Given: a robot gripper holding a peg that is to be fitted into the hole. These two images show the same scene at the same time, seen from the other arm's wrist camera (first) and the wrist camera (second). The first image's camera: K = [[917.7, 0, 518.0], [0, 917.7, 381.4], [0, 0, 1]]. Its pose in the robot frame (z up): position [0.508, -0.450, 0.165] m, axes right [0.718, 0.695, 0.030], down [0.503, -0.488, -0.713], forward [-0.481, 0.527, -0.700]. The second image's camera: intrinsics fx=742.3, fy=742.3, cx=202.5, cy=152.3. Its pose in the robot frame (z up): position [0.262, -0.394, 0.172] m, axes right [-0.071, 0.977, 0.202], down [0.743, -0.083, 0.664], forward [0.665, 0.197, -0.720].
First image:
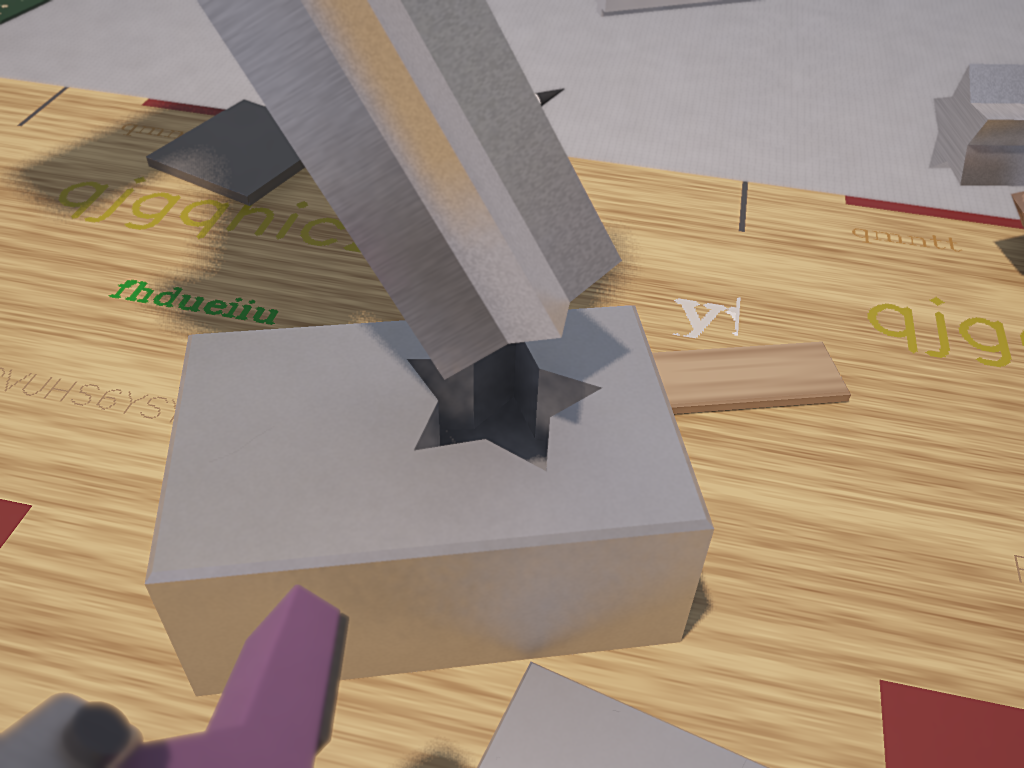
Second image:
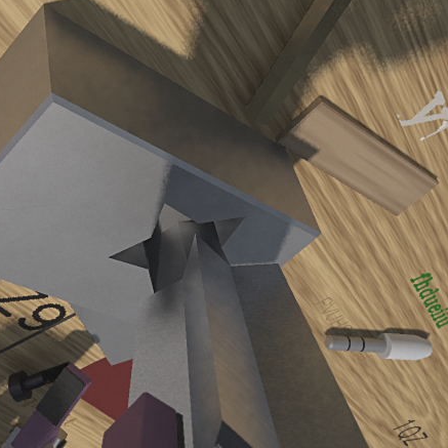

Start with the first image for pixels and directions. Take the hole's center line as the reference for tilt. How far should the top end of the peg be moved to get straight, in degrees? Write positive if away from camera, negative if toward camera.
-17°
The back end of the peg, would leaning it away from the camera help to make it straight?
No
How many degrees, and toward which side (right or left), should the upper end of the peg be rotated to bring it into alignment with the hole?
31° to the right
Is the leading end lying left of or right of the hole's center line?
Right
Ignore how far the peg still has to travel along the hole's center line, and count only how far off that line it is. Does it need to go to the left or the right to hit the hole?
left
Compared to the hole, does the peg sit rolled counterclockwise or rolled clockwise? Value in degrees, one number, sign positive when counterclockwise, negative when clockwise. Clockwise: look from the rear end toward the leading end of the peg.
-1
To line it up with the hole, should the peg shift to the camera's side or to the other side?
the camera's side
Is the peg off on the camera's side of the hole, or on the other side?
the other side
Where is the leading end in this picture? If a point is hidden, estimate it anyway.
(523, 312)
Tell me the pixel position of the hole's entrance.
(497, 395)
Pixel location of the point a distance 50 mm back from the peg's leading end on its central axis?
(373, 57)
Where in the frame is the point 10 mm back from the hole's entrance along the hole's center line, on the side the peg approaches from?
(498, 357)
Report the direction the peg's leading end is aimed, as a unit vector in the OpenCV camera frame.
[0.48, 0.78, 0.40]
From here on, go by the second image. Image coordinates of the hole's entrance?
(182, 250)
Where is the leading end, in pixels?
(214, 303)
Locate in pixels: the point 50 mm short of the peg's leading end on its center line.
(230, 392)
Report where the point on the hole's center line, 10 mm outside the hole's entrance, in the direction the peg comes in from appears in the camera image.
(188, 279)
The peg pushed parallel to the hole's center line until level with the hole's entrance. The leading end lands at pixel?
(200, 250)
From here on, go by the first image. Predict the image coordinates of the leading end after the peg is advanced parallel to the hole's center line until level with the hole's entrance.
(520, 384)
